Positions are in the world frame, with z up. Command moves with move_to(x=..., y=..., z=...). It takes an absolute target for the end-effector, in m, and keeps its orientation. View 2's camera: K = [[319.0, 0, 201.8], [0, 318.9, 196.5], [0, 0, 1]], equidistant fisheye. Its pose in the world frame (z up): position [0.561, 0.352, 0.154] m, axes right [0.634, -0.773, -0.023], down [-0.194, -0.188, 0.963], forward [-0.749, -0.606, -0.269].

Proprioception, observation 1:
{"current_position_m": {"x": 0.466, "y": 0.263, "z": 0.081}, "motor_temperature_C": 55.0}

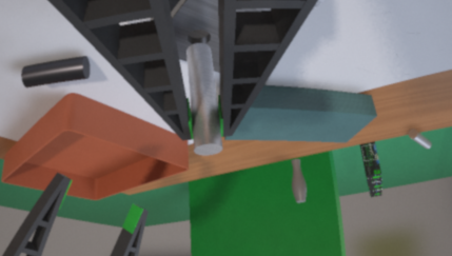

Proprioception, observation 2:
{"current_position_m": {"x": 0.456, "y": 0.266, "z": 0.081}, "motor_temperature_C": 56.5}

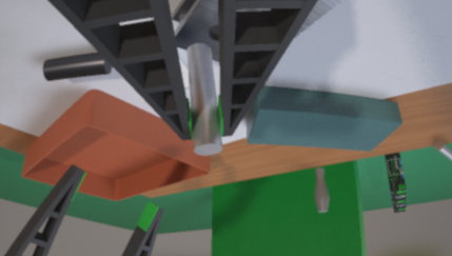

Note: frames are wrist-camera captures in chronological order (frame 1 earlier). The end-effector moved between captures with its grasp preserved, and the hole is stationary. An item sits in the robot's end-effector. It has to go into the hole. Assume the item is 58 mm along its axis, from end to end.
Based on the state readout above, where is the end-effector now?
{"x": 0.456, "y": 0.266, "z": 0.081}

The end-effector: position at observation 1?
{"x": 0.466, "y": 0.263, "z": 0.081}
